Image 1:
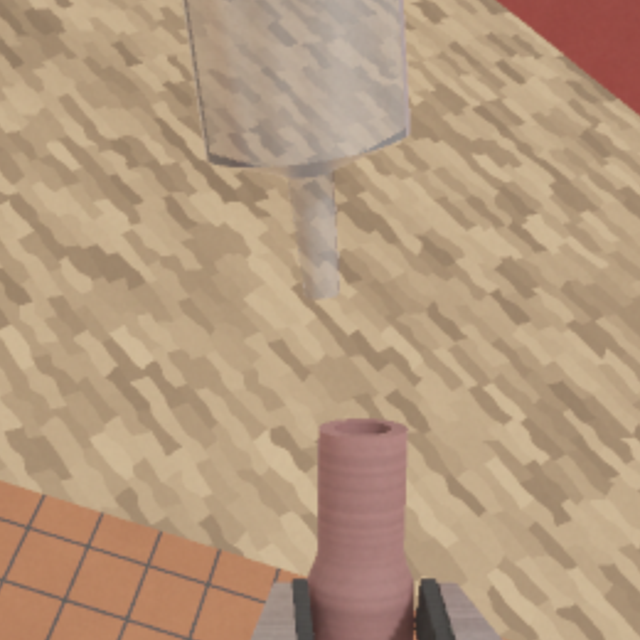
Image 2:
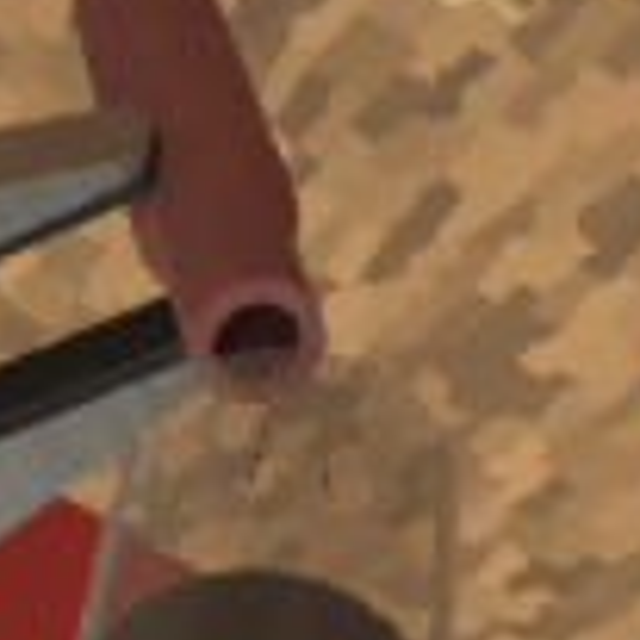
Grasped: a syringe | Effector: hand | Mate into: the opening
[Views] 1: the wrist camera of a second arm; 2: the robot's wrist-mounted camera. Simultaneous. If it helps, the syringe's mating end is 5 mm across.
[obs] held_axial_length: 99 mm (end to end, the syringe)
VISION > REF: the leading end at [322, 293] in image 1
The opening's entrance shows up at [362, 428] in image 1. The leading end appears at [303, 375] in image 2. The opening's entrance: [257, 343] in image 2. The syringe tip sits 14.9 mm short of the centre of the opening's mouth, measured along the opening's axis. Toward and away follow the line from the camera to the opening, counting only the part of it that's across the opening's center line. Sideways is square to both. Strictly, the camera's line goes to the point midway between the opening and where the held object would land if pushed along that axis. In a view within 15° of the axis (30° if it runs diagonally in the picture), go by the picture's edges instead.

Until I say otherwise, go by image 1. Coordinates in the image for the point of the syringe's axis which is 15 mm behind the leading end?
[308, 156]
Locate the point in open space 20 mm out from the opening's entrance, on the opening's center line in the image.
[366, 247]
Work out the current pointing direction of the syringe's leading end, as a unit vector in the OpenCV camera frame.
[0.14, 0.87, 0.48]
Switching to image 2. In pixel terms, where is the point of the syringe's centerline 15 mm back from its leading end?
[287, 490]
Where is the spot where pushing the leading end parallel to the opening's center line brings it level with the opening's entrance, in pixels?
[267, 275]
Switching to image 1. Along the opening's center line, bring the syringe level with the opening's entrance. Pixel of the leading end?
[321, 422]
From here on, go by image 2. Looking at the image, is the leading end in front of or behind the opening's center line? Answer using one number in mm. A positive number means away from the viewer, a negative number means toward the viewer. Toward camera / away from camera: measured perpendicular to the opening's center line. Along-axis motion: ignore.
-5.0
